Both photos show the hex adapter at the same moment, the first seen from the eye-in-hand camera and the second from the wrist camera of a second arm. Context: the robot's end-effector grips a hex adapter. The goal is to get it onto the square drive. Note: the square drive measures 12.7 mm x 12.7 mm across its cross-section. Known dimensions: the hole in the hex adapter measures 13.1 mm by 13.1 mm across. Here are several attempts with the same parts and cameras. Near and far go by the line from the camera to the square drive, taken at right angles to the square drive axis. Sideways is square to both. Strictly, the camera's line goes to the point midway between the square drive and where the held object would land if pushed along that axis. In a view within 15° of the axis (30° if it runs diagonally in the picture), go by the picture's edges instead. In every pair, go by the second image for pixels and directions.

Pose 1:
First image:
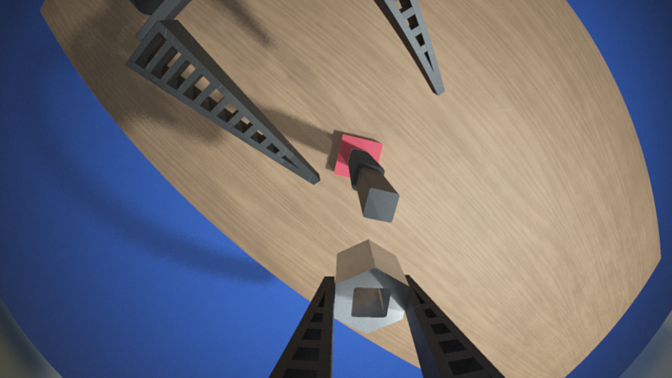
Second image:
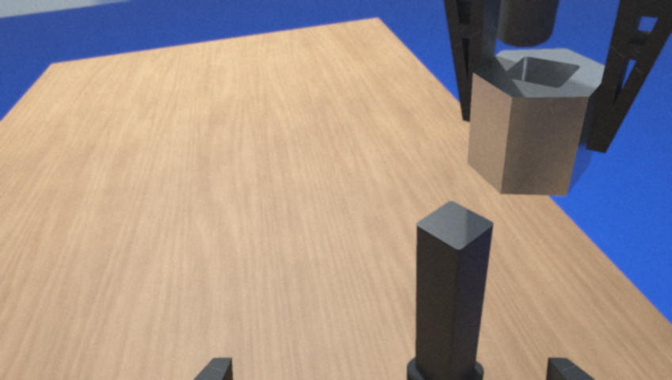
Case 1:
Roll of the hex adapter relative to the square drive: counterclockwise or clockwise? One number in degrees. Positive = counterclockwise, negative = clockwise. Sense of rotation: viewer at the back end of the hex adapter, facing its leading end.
9.3
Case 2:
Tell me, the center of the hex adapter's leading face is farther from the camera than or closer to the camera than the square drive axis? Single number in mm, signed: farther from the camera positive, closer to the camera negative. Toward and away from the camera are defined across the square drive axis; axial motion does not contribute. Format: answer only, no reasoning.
25
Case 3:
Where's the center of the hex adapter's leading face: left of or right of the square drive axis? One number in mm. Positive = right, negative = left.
15
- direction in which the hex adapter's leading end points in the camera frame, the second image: [0.10, 0.79, 0.60]

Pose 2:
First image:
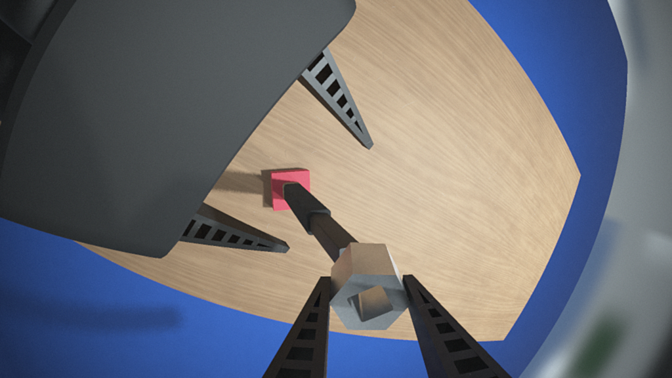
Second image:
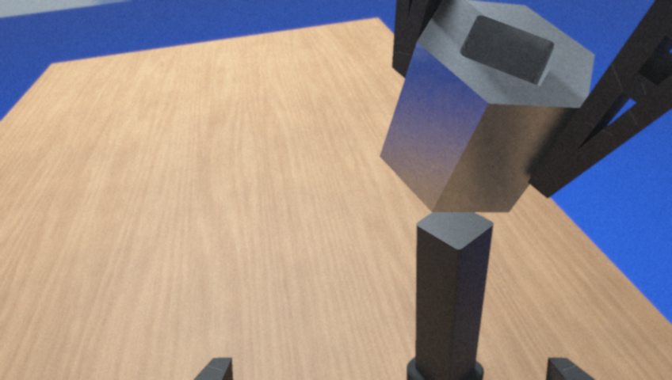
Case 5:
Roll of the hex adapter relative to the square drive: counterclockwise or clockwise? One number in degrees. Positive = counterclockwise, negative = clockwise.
26.6
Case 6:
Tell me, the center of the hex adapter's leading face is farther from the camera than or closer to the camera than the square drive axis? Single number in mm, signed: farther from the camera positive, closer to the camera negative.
-6
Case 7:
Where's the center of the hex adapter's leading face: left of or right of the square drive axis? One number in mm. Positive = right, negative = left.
-1
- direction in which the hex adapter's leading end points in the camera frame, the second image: [-0.16, 0.61, 0.78]

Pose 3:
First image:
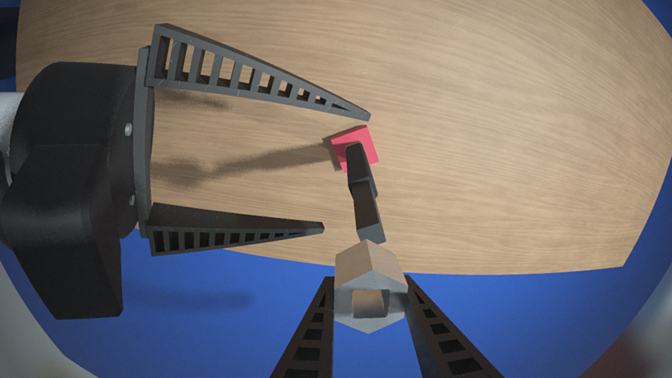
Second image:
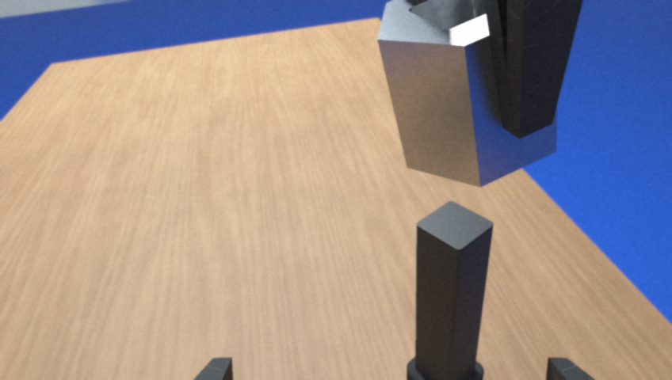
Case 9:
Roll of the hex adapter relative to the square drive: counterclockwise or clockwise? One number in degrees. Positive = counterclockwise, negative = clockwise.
-20.6
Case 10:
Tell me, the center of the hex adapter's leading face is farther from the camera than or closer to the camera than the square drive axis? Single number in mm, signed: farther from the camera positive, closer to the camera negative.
-4
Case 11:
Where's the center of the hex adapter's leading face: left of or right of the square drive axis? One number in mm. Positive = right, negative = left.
3
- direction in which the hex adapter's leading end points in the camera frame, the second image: [0.26, 0.74, 0.61]

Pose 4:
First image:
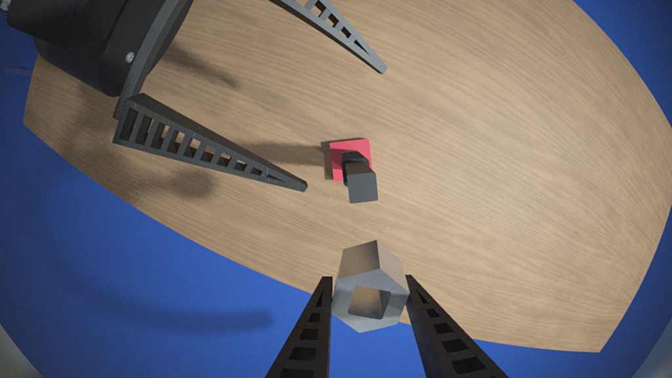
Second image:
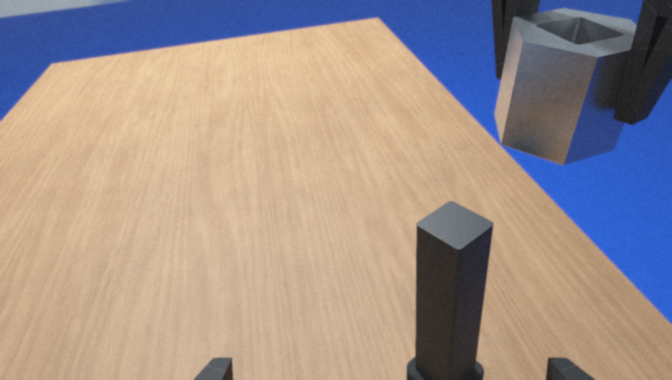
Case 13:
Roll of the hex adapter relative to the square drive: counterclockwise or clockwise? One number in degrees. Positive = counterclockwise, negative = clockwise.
-18.3
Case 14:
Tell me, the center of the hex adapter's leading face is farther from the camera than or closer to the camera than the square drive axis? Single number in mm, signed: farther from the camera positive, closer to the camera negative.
29
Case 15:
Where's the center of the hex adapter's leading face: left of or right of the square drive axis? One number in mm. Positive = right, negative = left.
19
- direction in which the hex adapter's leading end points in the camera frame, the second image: [0.03, 0.79, 0.62]

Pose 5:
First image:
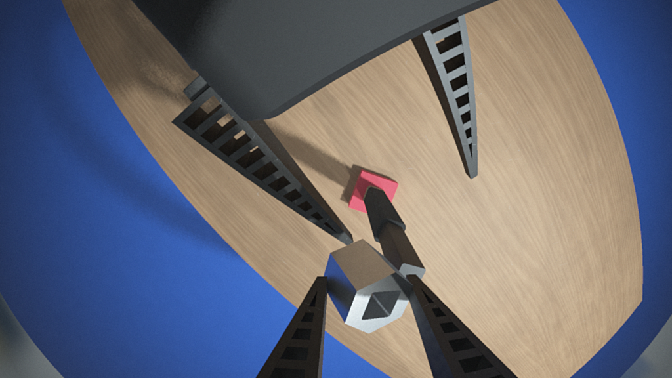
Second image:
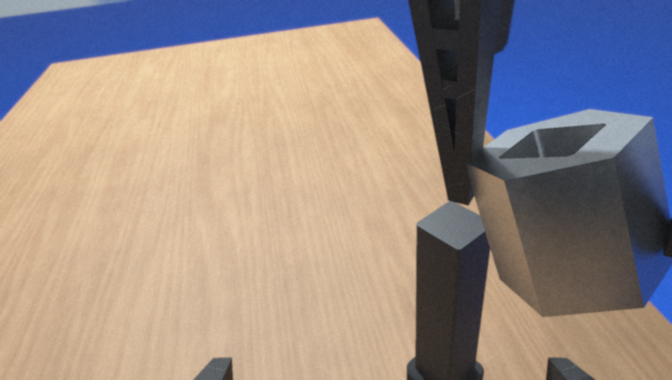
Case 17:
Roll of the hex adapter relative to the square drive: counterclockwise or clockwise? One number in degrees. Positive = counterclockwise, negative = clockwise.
4.1
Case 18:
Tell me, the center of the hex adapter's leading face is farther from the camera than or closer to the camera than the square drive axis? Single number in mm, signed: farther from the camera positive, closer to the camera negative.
-13
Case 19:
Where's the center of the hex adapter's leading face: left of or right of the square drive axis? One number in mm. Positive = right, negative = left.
25
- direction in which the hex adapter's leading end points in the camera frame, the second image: [0.35, 0.89, 0.29]
